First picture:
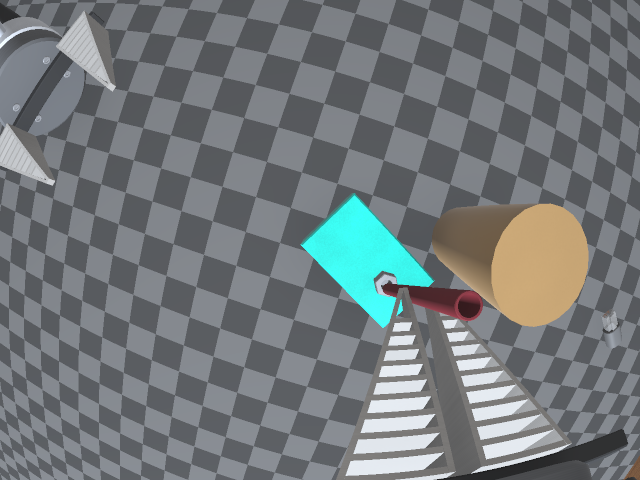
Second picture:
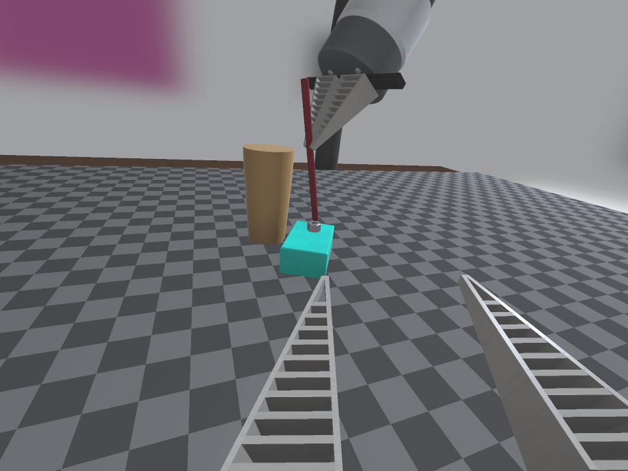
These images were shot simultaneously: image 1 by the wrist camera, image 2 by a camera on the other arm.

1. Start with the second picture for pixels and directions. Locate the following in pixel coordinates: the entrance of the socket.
[314, 222]
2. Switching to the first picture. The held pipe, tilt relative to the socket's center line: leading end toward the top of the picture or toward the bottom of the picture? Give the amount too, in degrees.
Down, 13°
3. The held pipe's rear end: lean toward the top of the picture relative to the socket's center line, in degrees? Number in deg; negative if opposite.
+13
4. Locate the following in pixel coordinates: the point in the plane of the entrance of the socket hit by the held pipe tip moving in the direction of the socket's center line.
[387, 287]
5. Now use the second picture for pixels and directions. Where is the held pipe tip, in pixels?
[315, 219]
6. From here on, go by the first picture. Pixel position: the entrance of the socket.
[387, 285]
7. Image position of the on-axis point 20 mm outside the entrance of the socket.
[393, 295]
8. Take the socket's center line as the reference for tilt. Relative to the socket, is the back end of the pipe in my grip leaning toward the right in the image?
No
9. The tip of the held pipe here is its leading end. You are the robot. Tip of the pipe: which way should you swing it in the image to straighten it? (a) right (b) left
b
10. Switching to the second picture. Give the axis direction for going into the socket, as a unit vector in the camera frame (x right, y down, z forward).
[-0.09, 0.91, 0.40]
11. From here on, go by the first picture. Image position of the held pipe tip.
[388, 289]
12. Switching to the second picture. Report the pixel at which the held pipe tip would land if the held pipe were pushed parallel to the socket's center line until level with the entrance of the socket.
[315, 222]
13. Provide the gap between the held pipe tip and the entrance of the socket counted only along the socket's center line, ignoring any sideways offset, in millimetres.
3.5 mm
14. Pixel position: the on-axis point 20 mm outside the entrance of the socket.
[316, 204]
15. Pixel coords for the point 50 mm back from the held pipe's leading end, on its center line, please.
[311, 172]
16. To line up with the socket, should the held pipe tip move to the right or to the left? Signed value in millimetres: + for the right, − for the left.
-0.8
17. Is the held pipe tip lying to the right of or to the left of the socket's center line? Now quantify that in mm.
Right, 0.8 mm
